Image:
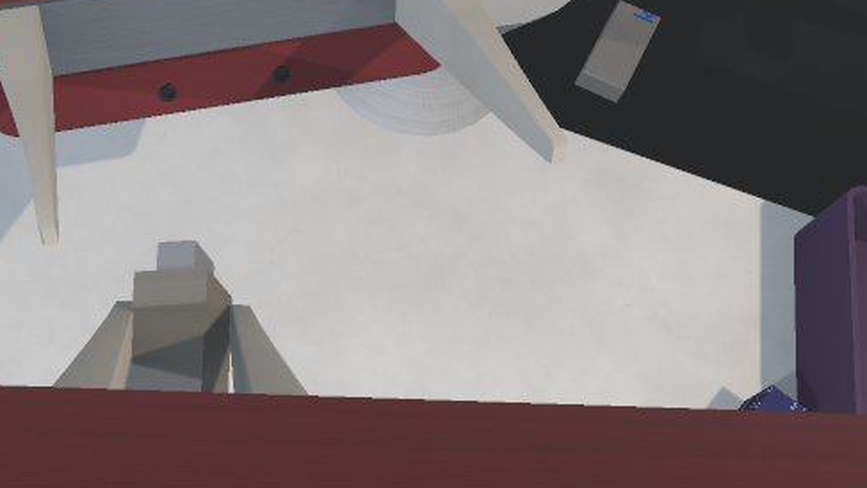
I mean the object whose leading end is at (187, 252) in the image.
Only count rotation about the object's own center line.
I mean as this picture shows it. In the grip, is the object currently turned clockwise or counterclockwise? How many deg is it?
18° counterclockwise
